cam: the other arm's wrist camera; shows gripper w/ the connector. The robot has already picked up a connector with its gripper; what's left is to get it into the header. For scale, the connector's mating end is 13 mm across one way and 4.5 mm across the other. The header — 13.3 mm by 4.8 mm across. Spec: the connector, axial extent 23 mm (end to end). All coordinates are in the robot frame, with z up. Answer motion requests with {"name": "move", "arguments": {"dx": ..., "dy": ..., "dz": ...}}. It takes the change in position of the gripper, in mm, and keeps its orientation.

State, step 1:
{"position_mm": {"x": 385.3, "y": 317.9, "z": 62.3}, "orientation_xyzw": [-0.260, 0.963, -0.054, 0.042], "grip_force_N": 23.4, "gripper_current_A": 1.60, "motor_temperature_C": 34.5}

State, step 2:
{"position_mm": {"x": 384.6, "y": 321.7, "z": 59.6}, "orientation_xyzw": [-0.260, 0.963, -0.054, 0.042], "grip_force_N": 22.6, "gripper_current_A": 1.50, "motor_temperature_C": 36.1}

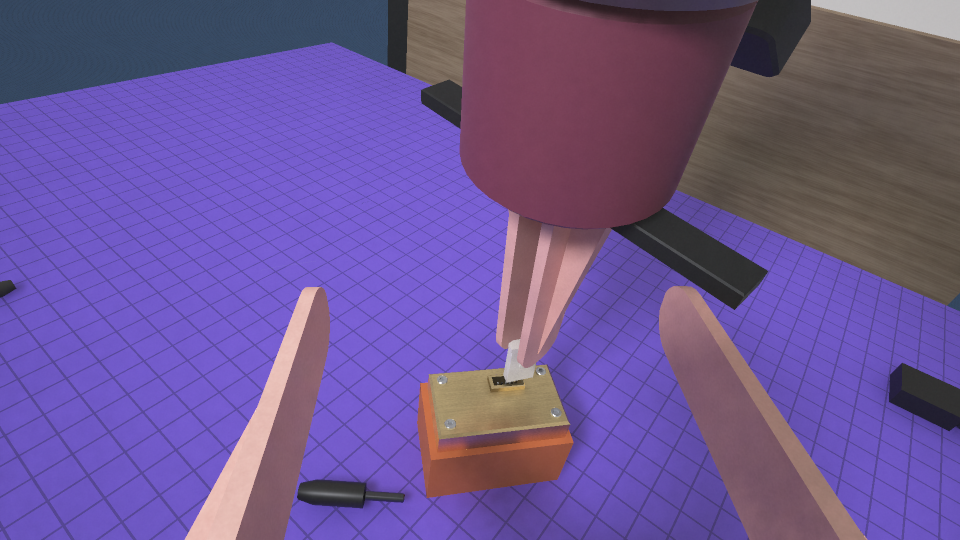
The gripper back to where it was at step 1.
{"name": "move", "arguments": {"dx": 0.7, "dy": -3.8, "dz": 2.7}}
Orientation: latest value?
[-0.260, 0.963, -0.054, 0.042]
